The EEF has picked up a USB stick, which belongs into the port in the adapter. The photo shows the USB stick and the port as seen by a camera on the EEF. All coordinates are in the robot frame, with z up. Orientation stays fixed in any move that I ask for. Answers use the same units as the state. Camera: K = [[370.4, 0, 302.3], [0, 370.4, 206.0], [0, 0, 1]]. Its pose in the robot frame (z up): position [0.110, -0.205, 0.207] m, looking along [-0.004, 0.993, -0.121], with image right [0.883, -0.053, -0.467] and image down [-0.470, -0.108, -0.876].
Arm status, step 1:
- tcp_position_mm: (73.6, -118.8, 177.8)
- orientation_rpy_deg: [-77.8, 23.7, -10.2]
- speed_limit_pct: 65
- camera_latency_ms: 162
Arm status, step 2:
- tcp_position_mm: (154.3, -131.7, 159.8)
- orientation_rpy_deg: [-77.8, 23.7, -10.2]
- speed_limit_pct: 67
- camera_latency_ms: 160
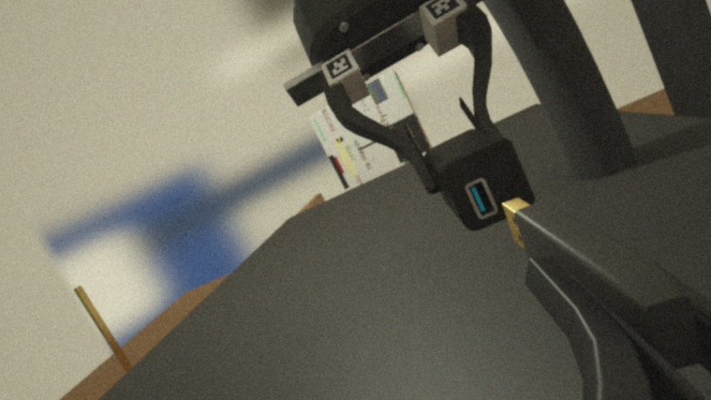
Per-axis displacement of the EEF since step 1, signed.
(80.7, -12.9, -18.0)
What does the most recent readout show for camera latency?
160 ms
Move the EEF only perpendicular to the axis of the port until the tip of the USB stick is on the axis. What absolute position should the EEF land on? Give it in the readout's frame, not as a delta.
(153.5, -131.3, 157.4)
